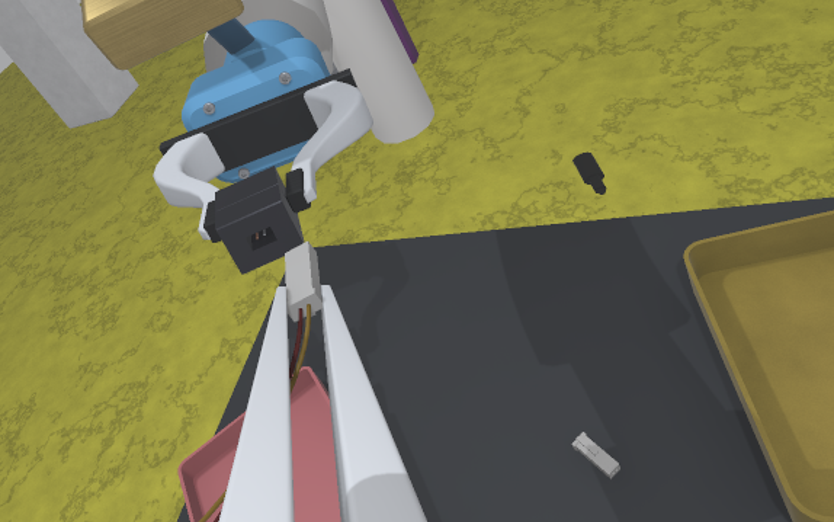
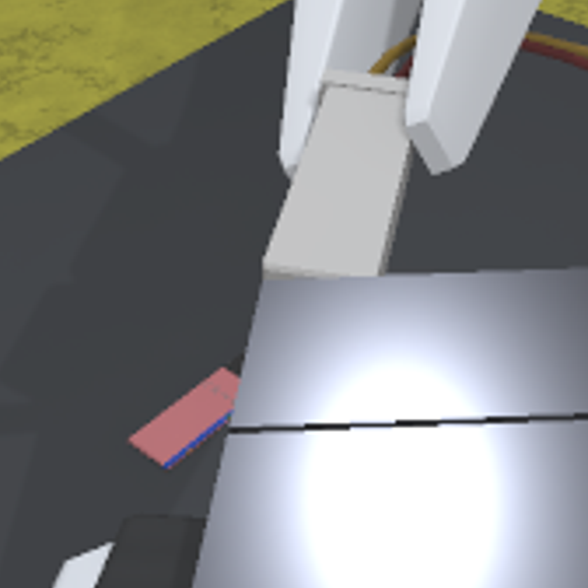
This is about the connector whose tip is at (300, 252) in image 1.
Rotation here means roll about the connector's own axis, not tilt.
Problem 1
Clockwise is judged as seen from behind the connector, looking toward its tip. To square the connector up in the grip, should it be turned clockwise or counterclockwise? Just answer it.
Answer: Clockwise
